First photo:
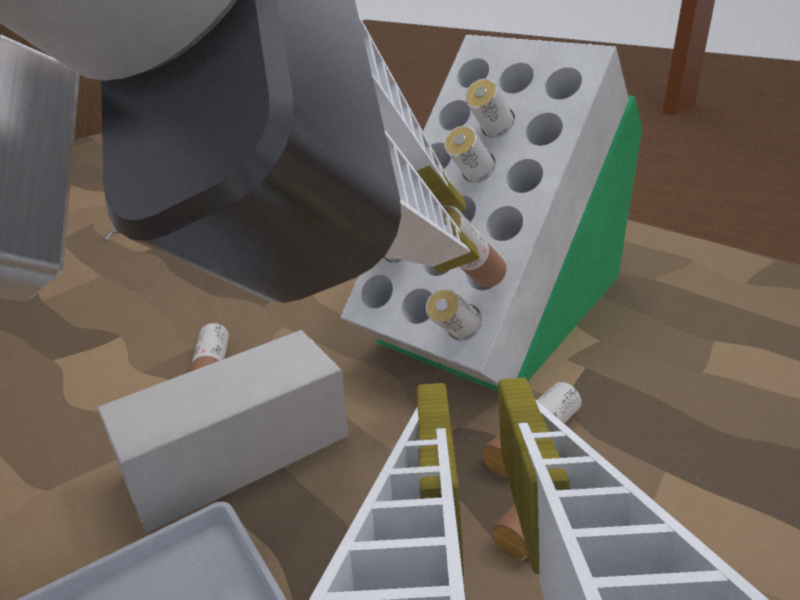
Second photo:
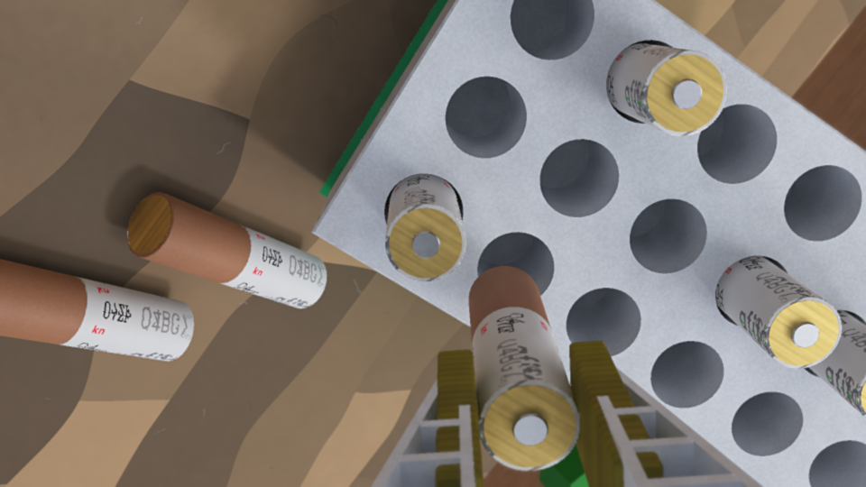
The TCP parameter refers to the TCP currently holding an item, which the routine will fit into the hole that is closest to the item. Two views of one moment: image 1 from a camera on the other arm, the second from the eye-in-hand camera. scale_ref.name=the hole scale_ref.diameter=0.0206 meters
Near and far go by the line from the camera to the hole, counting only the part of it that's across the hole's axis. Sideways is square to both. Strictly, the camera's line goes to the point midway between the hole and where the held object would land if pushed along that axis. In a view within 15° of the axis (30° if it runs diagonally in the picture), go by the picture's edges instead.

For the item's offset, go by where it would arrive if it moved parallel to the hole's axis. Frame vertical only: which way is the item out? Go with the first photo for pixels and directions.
Toward the bottom

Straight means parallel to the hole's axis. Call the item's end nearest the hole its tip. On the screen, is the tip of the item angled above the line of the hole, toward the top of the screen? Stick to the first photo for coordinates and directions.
Yes

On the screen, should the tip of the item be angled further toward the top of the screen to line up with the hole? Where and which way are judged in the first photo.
No
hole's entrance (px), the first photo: [484, 272]
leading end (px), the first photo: [489, 270]
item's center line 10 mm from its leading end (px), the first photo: [483, 264]
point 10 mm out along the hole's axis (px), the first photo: [477, 265]
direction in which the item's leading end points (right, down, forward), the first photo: [0.43, 0.27, 0.86]
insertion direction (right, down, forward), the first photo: [0.44, 0.31, 0.85]
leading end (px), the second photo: [503, 299]
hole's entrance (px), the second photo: [515, 269]
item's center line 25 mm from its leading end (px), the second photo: [511, 337]
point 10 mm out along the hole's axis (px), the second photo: [520, 281]
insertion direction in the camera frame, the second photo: [-0.03, -0.28, 0.96]
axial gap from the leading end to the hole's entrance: 9 mm
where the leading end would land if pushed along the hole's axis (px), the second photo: [500, 288]
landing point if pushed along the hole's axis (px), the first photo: [494, 276]
